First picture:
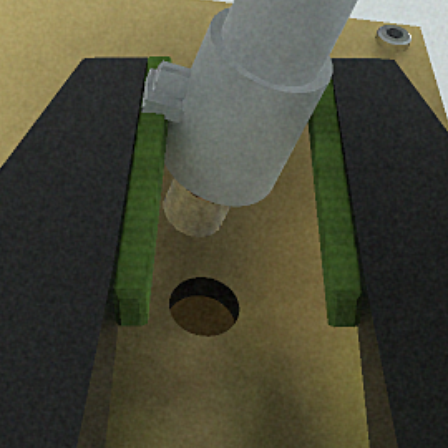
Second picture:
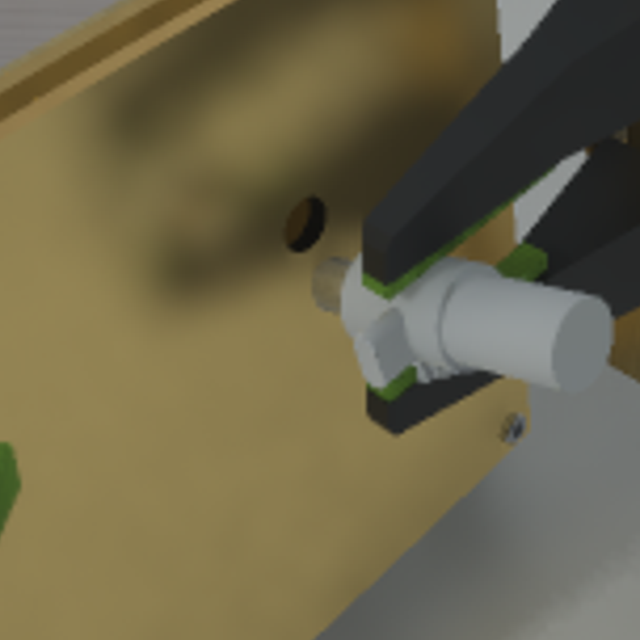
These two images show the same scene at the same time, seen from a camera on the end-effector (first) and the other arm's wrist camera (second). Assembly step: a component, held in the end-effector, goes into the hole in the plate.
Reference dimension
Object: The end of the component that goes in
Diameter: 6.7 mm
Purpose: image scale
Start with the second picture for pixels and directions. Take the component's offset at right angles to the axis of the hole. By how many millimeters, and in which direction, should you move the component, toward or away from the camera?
1.3 mm away from the camera
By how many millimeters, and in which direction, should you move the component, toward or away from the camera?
1.3 mm away from the camera
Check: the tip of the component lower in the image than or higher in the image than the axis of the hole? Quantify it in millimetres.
Lower, 5.4 mm
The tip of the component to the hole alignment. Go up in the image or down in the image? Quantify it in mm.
Up, 5.4 mm
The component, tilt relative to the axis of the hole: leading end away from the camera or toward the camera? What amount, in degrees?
Away, 8°
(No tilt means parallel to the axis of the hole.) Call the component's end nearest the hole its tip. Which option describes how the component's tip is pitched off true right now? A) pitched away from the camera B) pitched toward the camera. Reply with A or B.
A
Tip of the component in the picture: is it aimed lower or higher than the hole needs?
lower
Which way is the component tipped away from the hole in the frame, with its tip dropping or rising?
dropping
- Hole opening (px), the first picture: [204, 305]
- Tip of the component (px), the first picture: [192, 213]
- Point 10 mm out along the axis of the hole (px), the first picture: [217, 239]
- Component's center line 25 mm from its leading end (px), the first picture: [278, 33]
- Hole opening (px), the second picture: [305, 225]
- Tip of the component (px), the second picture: [330, 283]
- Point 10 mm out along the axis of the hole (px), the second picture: [363, 250]
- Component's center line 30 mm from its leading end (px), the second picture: [520, 329]
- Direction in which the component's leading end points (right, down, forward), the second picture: [-0.75, -0.17, 0.64]
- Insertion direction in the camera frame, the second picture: [-0.78, -0.35, 0.53]
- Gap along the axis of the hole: 8.4 mm
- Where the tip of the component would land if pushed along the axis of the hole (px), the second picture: [282, 261]
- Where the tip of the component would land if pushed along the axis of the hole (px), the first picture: [183, 266]
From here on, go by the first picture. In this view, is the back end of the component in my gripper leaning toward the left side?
No
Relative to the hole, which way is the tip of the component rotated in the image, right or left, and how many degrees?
Left, 12 degrees
